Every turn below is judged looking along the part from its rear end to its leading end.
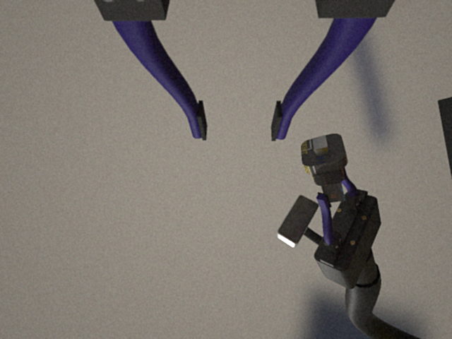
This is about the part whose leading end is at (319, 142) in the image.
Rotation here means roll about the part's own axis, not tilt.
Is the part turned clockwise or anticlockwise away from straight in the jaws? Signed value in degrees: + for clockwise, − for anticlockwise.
30
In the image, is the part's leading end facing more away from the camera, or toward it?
toward
